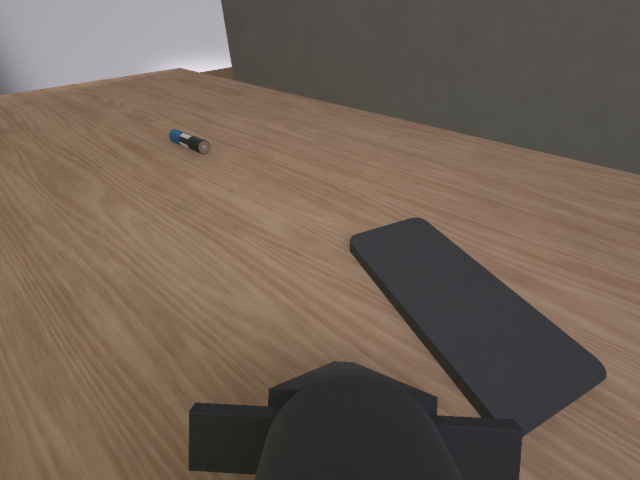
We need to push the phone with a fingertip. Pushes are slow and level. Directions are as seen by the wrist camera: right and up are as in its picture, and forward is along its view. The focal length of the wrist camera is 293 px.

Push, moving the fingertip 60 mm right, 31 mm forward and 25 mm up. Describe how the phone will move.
It slides along with almost no turn.

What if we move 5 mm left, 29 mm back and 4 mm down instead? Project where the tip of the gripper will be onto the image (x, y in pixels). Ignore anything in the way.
[336, 404]

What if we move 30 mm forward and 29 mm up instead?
[340, 301]
